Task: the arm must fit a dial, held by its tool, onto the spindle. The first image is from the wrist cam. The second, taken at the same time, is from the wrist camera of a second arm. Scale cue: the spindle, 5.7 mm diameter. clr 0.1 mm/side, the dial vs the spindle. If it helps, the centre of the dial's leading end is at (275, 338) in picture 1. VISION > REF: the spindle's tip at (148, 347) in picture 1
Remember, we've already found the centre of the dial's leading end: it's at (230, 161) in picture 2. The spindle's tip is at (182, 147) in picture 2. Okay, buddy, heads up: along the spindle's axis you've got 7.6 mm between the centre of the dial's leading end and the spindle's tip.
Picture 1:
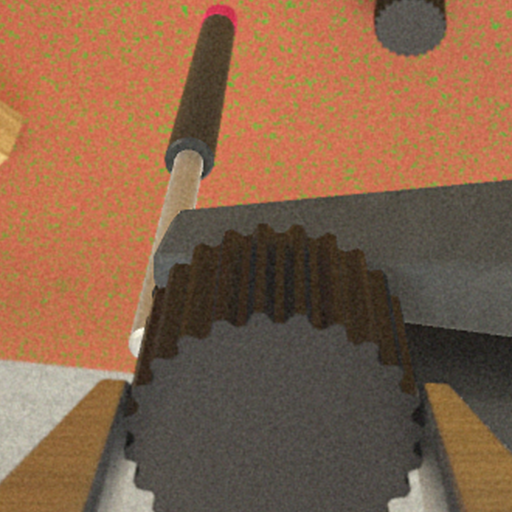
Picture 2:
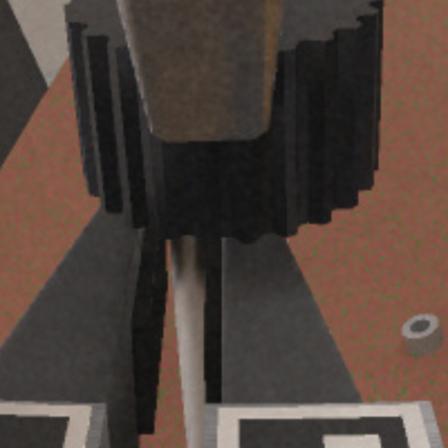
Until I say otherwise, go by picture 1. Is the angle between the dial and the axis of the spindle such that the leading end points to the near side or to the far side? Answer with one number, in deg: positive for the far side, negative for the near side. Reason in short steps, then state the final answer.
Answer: If it were straight, the dial would be seen about 34° from end-on
It's seen about 34° from end-on
Its tail end leans 34 - 34 = 0°
=> 0

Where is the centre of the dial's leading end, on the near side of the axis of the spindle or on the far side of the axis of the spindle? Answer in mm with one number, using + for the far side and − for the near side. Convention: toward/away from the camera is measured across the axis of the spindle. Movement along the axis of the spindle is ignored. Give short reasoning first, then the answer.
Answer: Picture 1: leading end at (275, 338), spindle at (148, 347)
Picture 2: leading end at (230, 161), spindle at (182, 147)
Let g be the gap along the axis, d the offset away from picture 1's camera, and s the offset to the right in picture 1
s ≈ 16.9 mm
In picture 1 it looks -4.1 mm out along the axis: 0.57 g + 0.82 d - 0.08 s = -4.1
In picture 2 it looks -2.1 mm out along the axis: 0.88 g + 0.09 d - 0.47 s = -2.1
Solving: g = 7.5 mm, d = -8.6 mm
=> -8.6
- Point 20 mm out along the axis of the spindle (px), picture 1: (127, 441)
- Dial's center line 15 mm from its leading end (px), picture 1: (274, 411)
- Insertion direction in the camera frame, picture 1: [0.00, -0.37, 0.93]
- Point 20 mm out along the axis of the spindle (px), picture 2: (173, 7)
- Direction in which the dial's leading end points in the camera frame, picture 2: [0.04, 0.88, 0.47]
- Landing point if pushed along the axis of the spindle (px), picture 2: (233, 217)
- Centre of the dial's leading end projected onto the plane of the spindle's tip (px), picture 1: (276, 307)

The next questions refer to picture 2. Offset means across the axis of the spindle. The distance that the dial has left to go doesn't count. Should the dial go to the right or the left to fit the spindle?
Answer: It should go to the left.

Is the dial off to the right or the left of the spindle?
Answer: It's off to the right.
